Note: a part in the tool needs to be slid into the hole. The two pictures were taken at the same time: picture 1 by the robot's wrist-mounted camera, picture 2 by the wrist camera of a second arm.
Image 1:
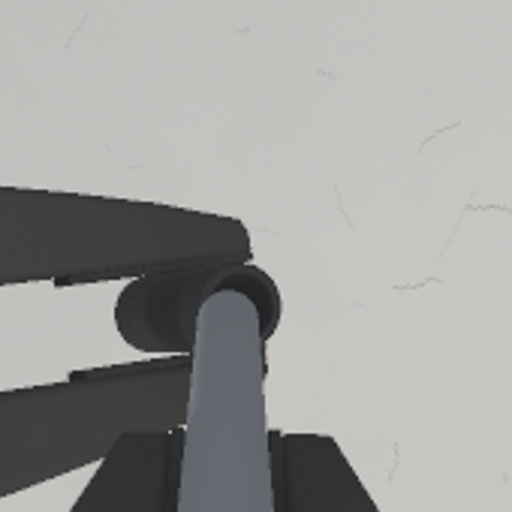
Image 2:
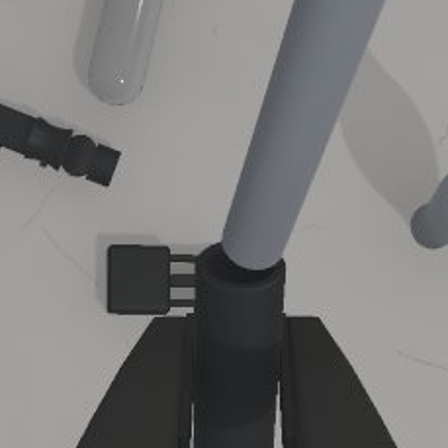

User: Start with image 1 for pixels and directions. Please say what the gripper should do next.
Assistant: Tilt the part's tail end 10.4° up in the image and 22.3° away from the camera, pivoting on its tip. Shift the part 1.8 mm up in the image and 4.9 mm away from the camera. Then slide it straight in.
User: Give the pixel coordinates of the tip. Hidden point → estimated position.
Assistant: (228, 320)
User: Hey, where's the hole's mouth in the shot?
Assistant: (241, 306)
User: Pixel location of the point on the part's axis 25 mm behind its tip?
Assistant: (227, 357)
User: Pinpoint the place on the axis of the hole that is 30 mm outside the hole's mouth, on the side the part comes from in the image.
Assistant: (329, 299)
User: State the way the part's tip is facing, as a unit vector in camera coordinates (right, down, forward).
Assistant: [0.01, -0.29, 0.96]
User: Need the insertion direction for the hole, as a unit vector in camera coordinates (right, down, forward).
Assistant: [-0.36, -0.08, 0.93]
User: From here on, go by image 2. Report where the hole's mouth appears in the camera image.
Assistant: (240, 263)
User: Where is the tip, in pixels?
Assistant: (253, 242)
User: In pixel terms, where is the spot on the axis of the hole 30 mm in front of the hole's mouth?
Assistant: (248, 58)
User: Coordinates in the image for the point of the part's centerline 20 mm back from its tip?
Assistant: (287, 147)
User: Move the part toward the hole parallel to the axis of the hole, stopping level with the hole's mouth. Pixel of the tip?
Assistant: (251, 284)
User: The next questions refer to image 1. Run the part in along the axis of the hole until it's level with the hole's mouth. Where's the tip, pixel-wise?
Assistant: (210, 321)
